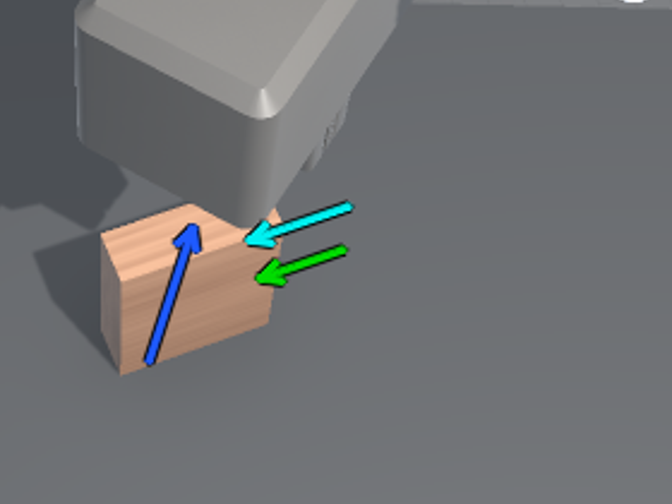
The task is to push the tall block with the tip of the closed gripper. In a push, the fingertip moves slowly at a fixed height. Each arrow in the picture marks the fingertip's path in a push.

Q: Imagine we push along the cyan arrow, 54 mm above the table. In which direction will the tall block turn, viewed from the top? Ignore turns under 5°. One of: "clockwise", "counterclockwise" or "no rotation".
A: no rotation
